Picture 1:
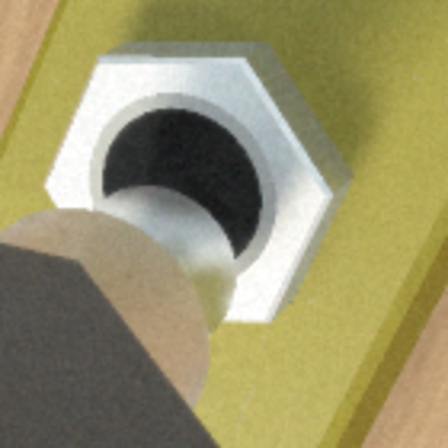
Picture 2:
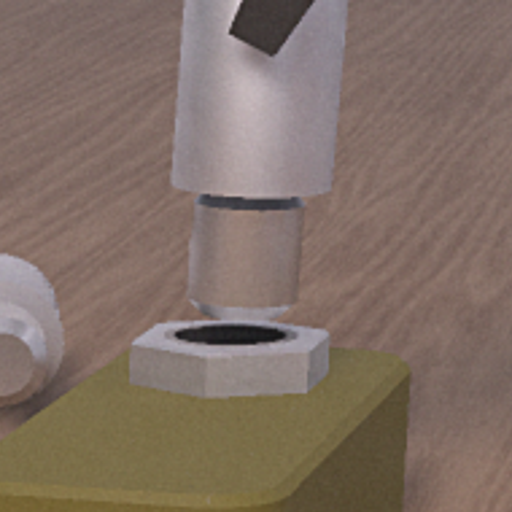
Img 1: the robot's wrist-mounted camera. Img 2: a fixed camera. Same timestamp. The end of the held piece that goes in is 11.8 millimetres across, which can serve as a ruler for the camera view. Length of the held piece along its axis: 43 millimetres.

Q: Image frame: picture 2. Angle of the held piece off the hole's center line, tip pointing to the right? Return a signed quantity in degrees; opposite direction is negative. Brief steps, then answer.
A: Tip at [240, 314]
20 mm back along its center line: [255, 129]
If it were straight, that would be at [248, 129]
The difference has a component of 7.1 px to the right
At about 9.6 px/mm, that's 7.1 / 9.6 = 0.7 mm
Its rear end leans asin(0.7 / 20) = 2° that way, so its tip points to the left
So: -2
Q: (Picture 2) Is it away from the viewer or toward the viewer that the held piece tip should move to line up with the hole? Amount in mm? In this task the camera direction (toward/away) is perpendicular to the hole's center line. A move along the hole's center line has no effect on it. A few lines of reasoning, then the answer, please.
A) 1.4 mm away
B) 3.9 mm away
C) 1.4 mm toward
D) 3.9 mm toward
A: Picture 2: tip at [240, 314], hole at [230, 335]
Picture 1: tip at [165, 258], hole at [180, 191]
Let g be the gap along the axis, d the offset away from picture 2's camera, and s the offset to the right in picture 2
s ≈ 1.0 mm
In picture 2 it looks 2.3 mm out along the axis: 0.98 g + 0.18 d = 2.3
In picture 1 it looks 3.7 mm out along the axis: 0.49 g - 0.69 d - 0.53 s = 3.7
Solving: g = 3.1 mm, d = -3.9 mm
So: B
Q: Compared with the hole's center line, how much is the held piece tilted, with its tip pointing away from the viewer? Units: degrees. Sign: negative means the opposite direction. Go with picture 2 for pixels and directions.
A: 0
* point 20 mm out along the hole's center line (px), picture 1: [56, 285]
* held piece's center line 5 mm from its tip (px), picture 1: [139, 283]
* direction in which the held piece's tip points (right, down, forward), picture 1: [0.40, -0.23, 0.88]
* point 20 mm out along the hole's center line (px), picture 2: [238, 153]
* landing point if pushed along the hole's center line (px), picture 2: [239, 341]
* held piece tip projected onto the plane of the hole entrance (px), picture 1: [182, 244]
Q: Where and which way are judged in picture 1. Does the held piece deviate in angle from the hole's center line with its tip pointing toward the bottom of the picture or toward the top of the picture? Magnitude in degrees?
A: 1° up
